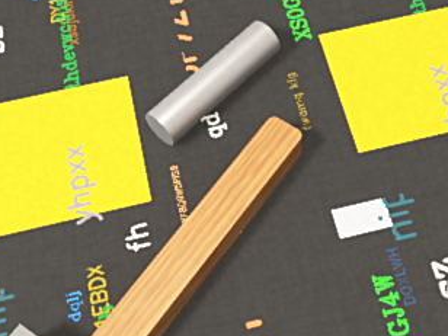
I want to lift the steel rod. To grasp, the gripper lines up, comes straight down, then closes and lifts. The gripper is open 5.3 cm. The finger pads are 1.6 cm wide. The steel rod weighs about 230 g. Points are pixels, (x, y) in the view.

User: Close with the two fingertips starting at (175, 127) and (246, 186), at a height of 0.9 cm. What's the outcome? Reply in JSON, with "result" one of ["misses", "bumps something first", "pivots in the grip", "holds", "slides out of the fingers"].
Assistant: {"result": "bumps something first"}
